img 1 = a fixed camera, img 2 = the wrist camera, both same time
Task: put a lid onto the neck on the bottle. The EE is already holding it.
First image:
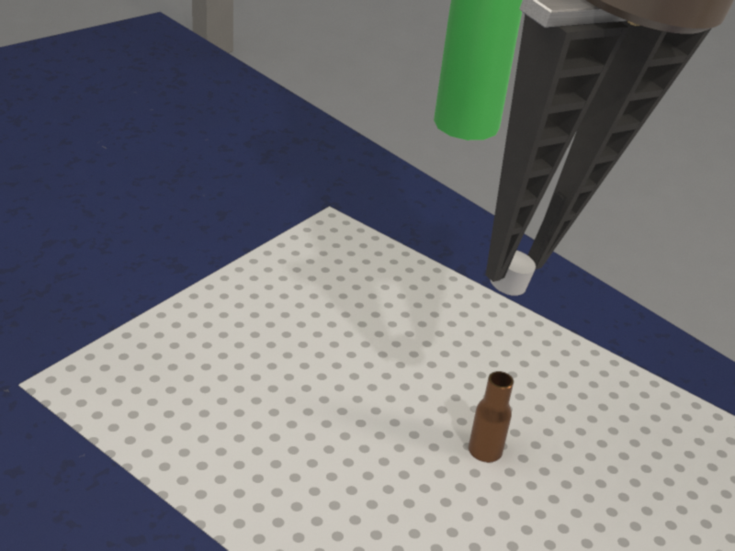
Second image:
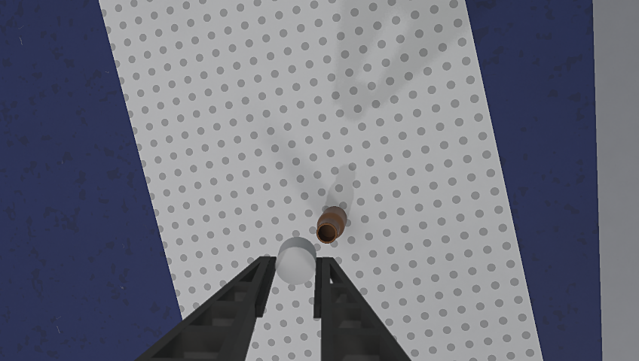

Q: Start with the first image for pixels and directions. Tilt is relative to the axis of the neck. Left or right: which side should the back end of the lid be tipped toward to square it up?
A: Left
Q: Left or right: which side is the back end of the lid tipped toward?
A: Right
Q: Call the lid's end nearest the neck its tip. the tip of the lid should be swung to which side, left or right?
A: right
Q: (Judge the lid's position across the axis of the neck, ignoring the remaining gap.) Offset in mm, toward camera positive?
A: 3 mm
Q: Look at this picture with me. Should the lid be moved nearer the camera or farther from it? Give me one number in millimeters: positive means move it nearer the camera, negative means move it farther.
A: -3 mm
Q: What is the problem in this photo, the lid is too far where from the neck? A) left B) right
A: A
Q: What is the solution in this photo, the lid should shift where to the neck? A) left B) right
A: B
